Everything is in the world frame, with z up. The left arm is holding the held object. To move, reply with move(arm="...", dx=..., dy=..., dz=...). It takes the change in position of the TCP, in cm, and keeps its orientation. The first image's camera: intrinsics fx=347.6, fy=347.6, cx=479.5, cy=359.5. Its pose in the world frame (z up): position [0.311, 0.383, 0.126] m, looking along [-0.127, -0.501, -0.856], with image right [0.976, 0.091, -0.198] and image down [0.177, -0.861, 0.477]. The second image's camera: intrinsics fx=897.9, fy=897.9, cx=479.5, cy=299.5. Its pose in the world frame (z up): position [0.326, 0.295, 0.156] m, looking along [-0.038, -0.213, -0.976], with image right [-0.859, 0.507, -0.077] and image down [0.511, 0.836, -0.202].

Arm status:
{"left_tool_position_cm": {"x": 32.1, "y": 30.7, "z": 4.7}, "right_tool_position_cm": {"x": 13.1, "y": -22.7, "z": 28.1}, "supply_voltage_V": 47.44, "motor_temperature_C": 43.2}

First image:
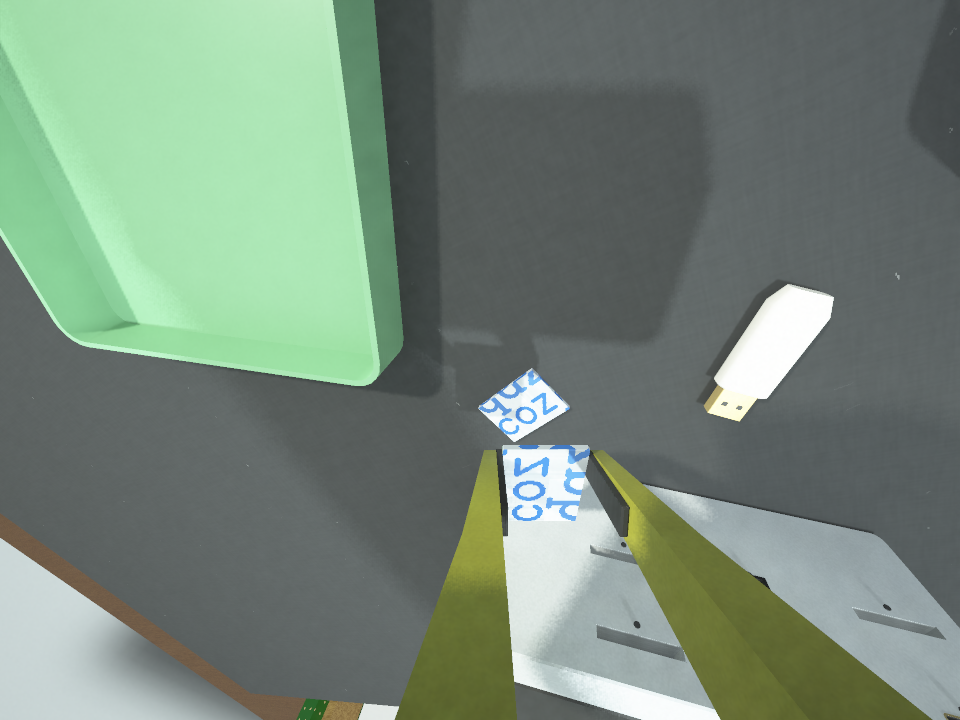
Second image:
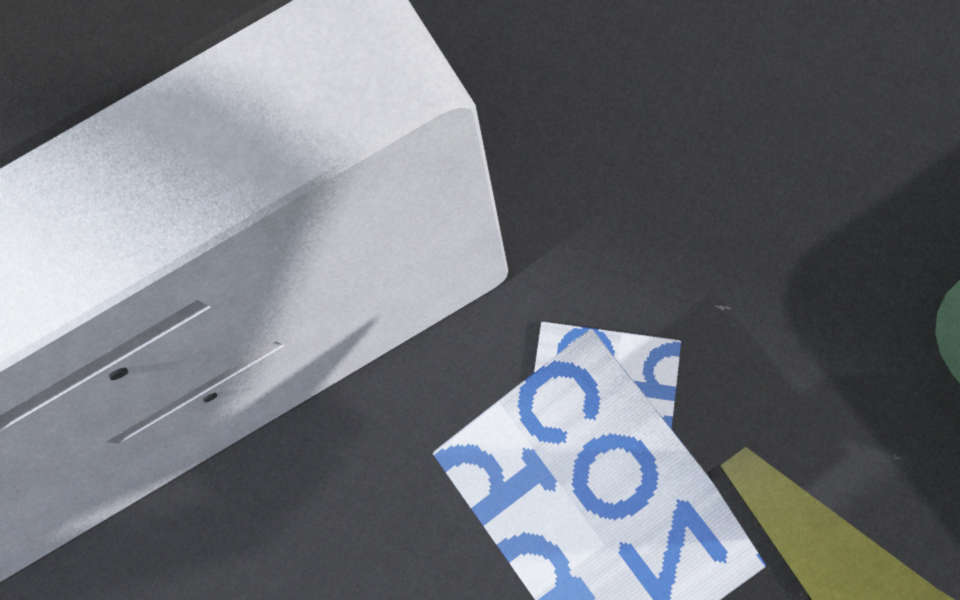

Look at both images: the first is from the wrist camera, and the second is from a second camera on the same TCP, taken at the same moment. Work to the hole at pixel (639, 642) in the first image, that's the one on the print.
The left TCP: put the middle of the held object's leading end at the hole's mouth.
move(arm="left", dx=3.6, dy=-2.3, dz=1.7)
